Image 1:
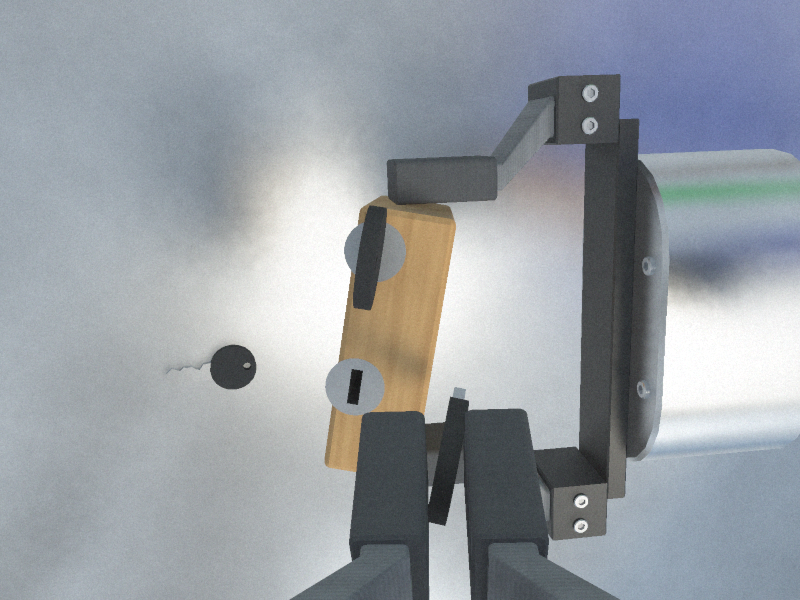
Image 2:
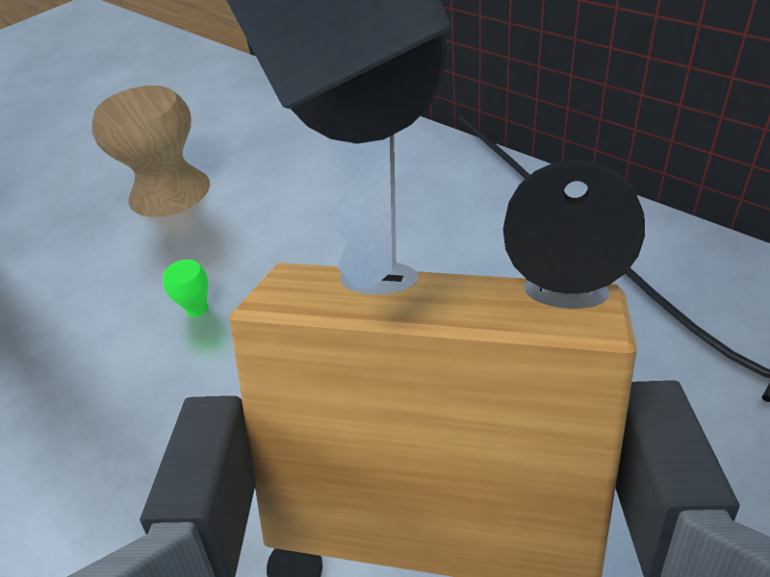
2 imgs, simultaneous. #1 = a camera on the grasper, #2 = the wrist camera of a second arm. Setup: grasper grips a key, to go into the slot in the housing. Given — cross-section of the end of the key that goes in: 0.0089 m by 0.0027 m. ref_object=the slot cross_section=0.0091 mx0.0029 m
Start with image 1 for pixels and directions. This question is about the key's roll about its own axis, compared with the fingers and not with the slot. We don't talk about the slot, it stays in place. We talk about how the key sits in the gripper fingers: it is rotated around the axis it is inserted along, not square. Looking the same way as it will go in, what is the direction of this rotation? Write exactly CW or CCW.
CW
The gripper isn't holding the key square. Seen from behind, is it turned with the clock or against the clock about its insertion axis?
It's turned with the clock.
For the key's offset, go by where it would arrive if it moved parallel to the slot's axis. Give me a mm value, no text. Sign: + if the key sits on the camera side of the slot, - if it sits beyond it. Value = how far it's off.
3
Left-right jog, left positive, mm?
25 mm
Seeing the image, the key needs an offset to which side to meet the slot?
The left
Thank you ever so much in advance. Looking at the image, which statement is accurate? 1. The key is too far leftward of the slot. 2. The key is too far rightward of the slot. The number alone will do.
2
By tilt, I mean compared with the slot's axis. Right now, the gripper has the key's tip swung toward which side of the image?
Right
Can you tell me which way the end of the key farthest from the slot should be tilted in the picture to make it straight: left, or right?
Right
